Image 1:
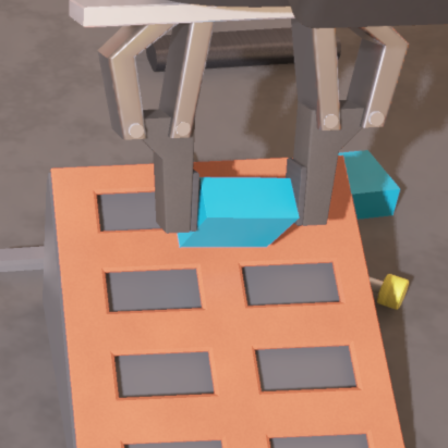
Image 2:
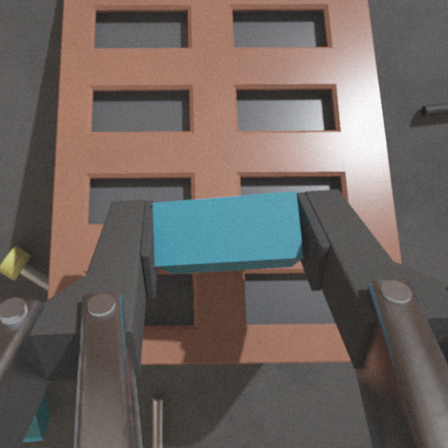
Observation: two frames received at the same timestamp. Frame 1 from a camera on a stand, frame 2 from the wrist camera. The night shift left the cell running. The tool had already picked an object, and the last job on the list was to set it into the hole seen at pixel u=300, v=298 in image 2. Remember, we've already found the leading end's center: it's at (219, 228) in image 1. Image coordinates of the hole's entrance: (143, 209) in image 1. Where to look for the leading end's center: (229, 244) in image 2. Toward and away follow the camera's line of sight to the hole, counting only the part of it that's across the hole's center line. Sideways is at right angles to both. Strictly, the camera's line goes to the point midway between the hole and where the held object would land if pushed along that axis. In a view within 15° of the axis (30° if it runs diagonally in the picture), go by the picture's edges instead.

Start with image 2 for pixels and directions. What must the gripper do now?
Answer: Swing the object's tail end 10° right, pivoting on its leading end. Shift the object 0.0230 m right and 0.0145 m down in the image. Then push it straight in.
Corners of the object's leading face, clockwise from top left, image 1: (172, 209), (258, 209), (266, 247), (179, 247)
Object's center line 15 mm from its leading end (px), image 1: (237, 210)
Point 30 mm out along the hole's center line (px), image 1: (157, 172)
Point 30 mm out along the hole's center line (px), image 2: (339, 295)
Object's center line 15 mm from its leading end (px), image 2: (226, 236)
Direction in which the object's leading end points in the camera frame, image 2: [0.18, 0.20, 0.96]
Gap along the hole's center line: 0.0134 m
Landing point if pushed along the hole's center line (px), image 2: (223, 250)
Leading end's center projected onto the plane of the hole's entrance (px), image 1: (211, 243)
